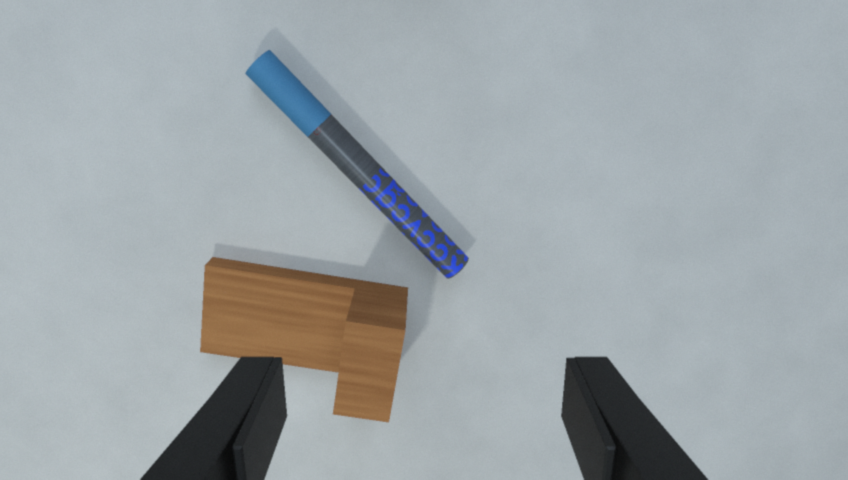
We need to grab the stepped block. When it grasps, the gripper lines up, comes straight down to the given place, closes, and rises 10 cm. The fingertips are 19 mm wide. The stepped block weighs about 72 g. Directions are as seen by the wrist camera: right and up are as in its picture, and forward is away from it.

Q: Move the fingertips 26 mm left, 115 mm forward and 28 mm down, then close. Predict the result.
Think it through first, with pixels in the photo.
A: Open fingertips: [288, 385] and [450, 385]
Their height above the table: 56 mm
Way in: clear.
Between the pads: nothing. They close 7 mm short of it.
Answer: The fingers miss it, and close on air.

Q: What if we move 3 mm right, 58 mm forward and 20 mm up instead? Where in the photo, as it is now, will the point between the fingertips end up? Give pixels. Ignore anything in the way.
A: [432, 294]

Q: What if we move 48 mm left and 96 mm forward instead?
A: [315, 331]

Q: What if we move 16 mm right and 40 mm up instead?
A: [484, 241]

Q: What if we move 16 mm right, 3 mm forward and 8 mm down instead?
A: [481, 411]

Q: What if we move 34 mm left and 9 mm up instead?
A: [299, 352]

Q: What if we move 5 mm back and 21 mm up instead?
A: [424, 312]

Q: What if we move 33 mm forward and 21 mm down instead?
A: [424, 425]

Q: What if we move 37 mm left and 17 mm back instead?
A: [273, 404]
